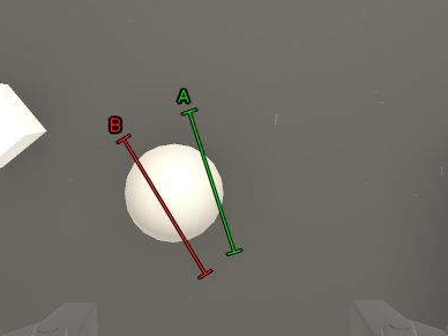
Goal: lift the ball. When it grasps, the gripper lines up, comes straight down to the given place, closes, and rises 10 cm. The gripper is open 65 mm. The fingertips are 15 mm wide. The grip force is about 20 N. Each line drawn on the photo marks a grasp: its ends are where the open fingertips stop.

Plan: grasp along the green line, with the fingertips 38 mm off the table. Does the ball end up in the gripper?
No
